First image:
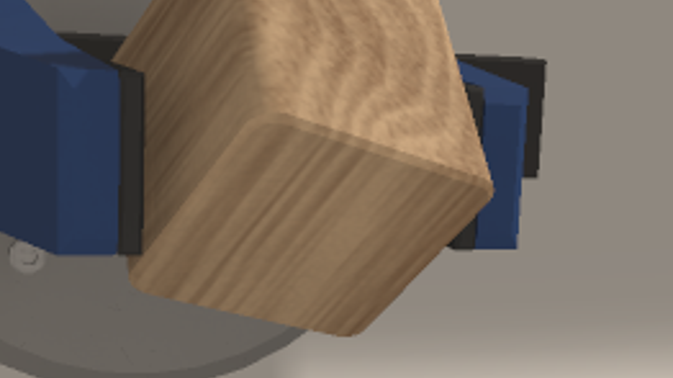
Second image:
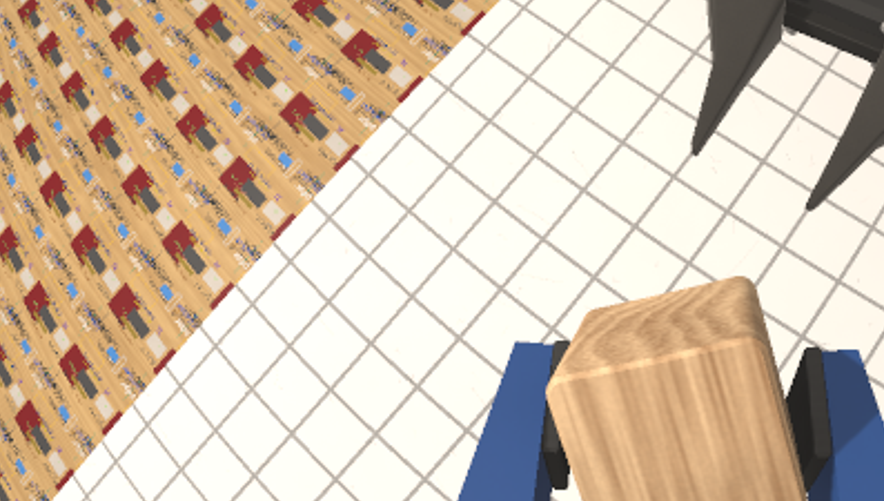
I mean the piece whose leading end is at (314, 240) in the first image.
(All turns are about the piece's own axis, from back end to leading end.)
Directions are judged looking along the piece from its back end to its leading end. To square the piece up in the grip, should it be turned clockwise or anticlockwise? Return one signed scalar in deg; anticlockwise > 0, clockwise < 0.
-17
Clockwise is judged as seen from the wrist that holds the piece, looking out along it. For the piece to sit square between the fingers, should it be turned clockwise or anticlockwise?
clockwise
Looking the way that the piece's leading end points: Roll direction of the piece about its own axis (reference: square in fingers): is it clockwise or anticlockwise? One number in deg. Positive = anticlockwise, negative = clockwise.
17
